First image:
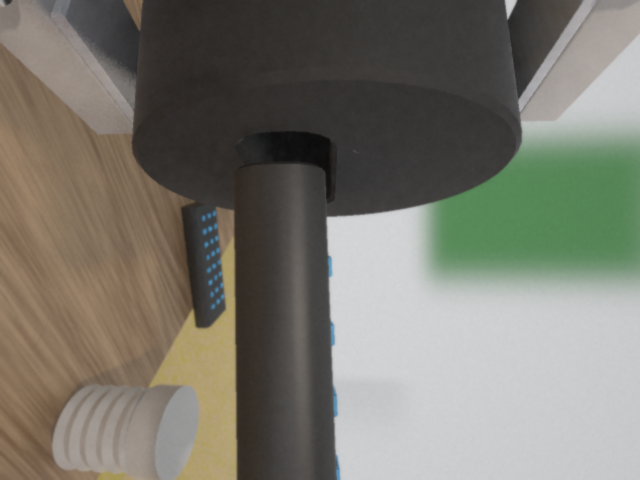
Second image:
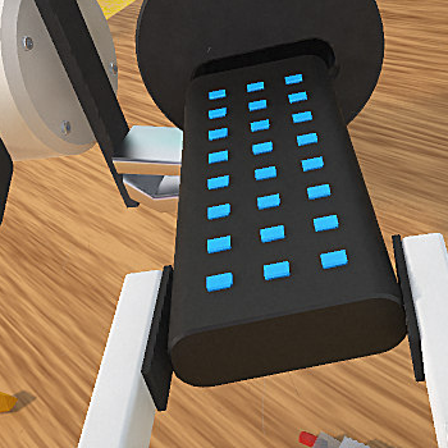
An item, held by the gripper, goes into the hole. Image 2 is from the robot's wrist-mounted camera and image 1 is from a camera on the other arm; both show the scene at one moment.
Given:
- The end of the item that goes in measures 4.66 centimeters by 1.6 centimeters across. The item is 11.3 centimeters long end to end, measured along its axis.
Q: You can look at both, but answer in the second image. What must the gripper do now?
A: Tilt the item's tail end 4° to the left, pivoting on its tip. Turn it 3° anticlockwise, as seen from its tail end. Shift the item 2.1 mm to the right and 2.6 mm nearer to the camera. Then slide it straight in.
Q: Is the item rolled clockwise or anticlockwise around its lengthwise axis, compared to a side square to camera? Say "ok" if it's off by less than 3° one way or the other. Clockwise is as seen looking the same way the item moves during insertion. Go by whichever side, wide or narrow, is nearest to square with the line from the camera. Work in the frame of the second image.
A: Anticlockwise
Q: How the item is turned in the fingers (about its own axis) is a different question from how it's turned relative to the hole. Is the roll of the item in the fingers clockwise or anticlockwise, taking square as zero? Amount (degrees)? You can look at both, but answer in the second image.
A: 0°
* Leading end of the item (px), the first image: (285, 192)
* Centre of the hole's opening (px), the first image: (295, 179)
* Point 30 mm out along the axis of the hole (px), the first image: (296, 312)
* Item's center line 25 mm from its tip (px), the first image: (288, 306)
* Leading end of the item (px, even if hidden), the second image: (258, 86)
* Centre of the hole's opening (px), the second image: (264, 74)
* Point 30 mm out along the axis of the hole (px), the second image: (263, 120)
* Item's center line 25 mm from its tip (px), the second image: (262, 123)
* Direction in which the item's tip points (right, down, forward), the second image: [-0.09, -0.50, 0.86]
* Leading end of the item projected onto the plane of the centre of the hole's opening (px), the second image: (258, 81)
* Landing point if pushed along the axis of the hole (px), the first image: (285, 175)
